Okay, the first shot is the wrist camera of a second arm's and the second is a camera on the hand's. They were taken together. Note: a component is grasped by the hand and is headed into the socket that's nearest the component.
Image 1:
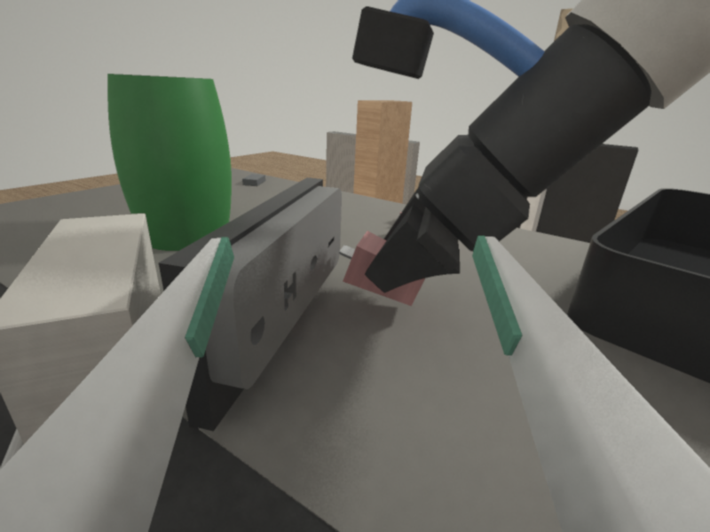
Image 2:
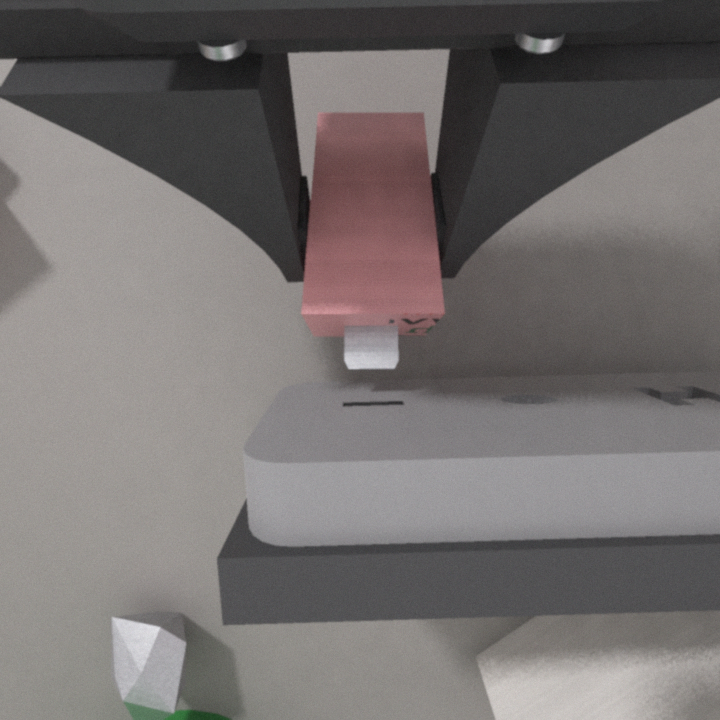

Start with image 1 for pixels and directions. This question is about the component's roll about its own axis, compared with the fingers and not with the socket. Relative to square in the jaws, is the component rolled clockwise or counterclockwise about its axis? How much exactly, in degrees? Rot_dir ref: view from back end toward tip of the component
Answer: 0°
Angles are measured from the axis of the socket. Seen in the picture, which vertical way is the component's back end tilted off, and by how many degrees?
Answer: Down, 16°
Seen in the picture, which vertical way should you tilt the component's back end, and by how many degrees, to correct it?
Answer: Up, 16°
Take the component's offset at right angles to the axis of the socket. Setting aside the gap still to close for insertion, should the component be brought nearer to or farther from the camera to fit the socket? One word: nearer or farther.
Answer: nearer
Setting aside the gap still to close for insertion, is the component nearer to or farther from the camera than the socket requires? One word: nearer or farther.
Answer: farther
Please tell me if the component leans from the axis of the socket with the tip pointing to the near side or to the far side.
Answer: Near side
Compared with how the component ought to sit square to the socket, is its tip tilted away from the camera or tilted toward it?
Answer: Toward it
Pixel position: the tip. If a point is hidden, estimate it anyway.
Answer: (341, 249)
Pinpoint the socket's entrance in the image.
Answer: (331, 241)
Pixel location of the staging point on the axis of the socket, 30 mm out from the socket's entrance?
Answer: (379, 248)
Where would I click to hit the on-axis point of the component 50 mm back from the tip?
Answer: (416, 282)
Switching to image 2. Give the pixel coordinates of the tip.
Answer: (371, 369)
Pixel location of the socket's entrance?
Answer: (373, 403)
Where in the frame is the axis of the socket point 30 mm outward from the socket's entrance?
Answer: (370, 256)
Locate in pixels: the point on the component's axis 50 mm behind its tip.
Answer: (369, 150)
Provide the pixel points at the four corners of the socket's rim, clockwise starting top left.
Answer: (342, 402), (403, 400), (404, 404), (342, 406)
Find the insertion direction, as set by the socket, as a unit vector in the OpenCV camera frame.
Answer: [0.03, 0.98, 0.18]
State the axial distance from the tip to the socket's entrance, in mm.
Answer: 7 mm
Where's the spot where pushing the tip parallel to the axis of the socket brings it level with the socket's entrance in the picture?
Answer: (372, 398)
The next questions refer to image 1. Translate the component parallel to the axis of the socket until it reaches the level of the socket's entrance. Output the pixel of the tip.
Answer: (331, 247)
